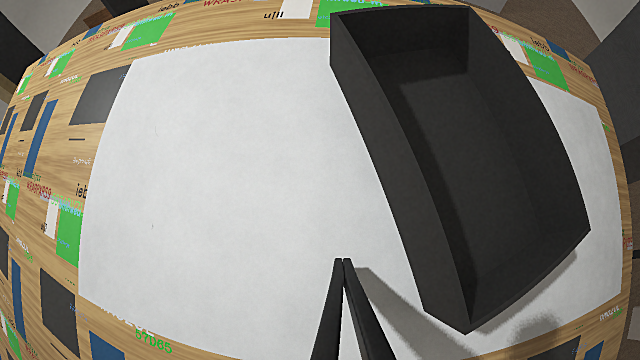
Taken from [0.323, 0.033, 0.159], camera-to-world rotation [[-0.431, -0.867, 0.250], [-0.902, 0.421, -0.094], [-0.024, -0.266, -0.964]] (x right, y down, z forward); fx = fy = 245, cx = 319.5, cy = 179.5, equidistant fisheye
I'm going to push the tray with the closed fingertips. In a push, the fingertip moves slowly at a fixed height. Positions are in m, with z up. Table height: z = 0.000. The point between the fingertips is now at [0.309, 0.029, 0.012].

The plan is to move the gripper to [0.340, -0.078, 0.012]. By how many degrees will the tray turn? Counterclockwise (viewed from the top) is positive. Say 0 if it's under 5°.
0
